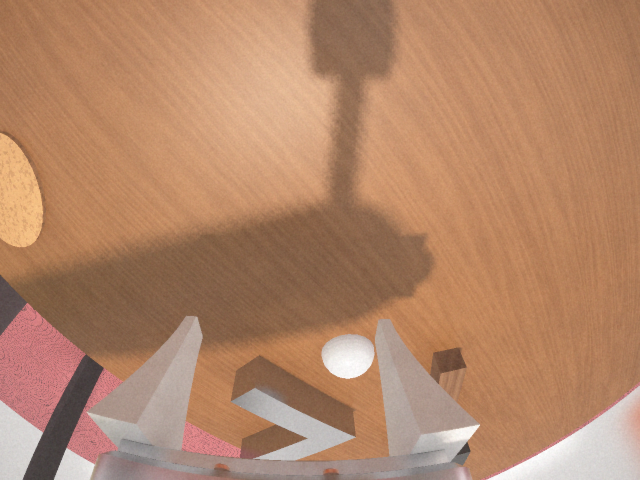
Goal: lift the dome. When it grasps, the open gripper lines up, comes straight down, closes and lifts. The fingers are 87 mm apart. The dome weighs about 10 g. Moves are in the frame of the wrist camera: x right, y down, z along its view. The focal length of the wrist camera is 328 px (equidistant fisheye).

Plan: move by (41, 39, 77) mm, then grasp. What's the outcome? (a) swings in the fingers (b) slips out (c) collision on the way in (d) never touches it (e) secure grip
e

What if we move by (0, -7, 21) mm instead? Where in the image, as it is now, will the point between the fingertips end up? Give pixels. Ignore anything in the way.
(291, 306)

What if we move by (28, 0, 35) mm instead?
(341, 314)

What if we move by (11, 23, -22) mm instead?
(308, 394)
